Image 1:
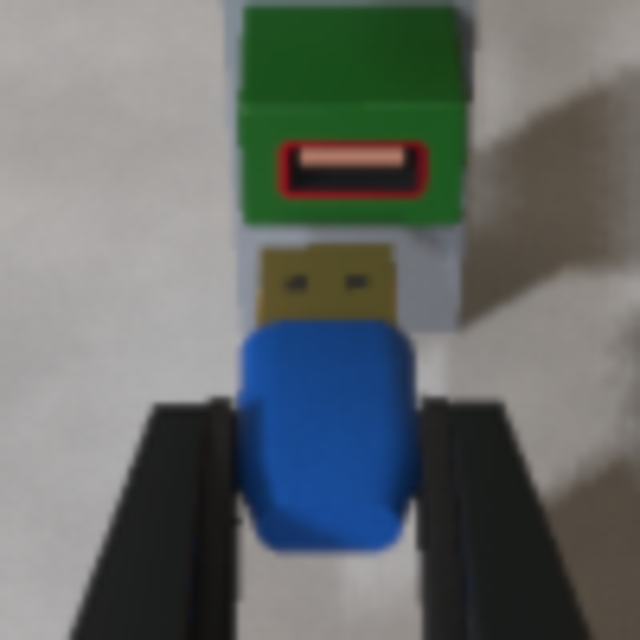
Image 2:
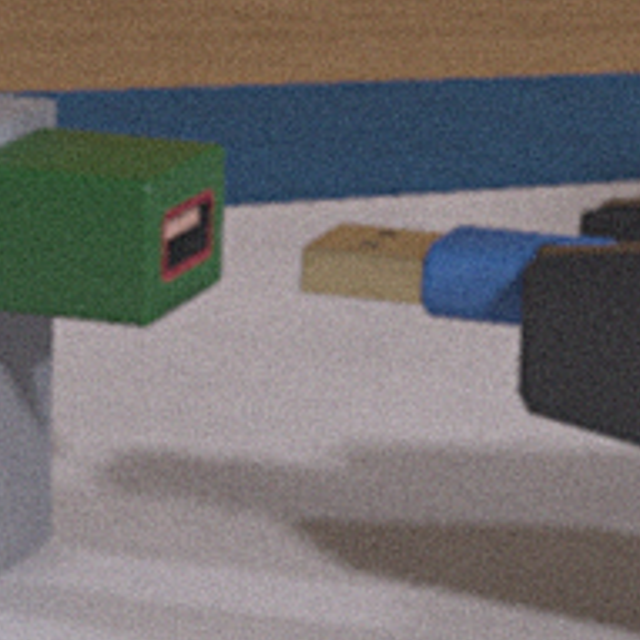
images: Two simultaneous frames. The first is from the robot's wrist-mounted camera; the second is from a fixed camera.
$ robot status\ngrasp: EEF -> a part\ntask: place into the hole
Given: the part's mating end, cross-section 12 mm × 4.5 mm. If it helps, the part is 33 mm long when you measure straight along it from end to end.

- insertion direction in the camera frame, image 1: [0.00, -0.70, 0.72]
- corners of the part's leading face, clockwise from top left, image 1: (259, 243), (394, 242), (393, 282), (260, 283)
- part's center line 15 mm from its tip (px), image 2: (472, 273)
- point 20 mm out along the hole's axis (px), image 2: (386, 256)
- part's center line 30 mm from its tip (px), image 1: (328, 503)
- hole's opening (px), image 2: (187, 234)
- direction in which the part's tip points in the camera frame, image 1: [0.00, -0.70, 0.72]
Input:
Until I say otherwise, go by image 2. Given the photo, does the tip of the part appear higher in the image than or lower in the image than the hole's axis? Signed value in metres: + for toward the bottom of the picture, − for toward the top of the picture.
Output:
0.0007
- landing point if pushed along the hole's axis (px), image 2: (178, 241)
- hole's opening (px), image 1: (352, 169)
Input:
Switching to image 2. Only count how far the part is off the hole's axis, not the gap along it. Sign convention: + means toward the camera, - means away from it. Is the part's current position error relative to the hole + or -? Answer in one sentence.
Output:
The error is +.
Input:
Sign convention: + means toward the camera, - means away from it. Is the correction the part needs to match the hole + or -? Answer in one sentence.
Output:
The correction is -.
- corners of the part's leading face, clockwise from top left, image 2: (300, 245), (340, 220), (338, 267), (299, 293)
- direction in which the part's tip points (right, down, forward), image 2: [-0.96, -0.13, 0.25]
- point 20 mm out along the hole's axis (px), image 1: (356, 302)
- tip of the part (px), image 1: (326, 263)
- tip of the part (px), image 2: (320, 256)
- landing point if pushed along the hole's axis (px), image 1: (326, 171)
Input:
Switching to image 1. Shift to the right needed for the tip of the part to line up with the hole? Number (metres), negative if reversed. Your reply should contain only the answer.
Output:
0.0025
